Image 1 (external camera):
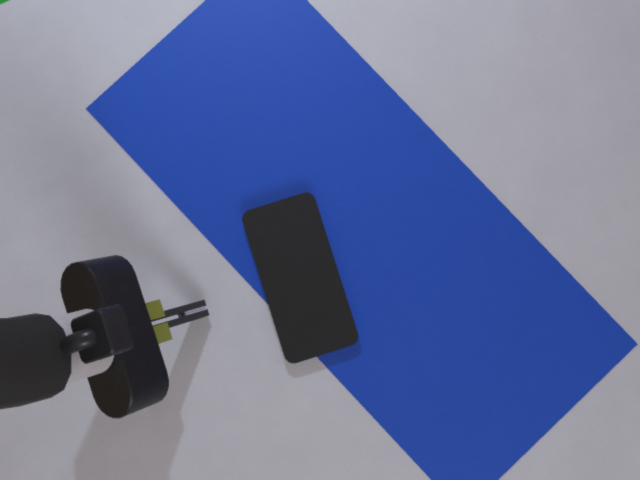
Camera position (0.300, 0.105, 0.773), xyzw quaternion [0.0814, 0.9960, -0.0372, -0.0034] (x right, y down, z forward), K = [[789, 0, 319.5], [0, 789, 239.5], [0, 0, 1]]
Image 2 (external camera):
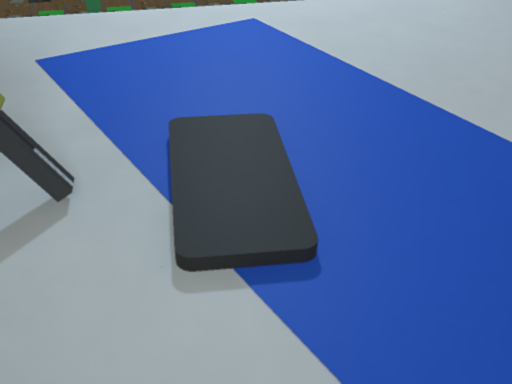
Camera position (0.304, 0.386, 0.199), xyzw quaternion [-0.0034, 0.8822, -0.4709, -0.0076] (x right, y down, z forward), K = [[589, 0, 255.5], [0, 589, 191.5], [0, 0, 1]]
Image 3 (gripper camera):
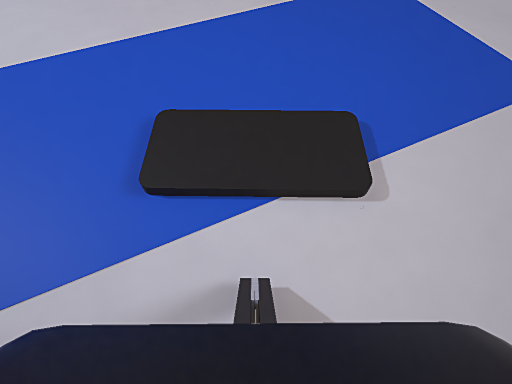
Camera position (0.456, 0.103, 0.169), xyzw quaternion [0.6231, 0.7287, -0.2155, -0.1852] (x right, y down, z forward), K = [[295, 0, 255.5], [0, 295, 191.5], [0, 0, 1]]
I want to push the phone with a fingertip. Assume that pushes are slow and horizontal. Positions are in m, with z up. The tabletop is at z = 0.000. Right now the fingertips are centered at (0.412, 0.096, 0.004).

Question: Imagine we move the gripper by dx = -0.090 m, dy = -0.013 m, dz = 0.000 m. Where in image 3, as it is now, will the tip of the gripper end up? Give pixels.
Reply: (256, 159)

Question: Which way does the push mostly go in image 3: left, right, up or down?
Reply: up

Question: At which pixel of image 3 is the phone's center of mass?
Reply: (255, 150)

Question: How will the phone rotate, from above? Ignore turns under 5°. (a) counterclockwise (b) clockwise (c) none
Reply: c

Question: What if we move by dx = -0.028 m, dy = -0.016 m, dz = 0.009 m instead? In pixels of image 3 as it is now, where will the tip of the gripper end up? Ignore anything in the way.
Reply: (234, 230)
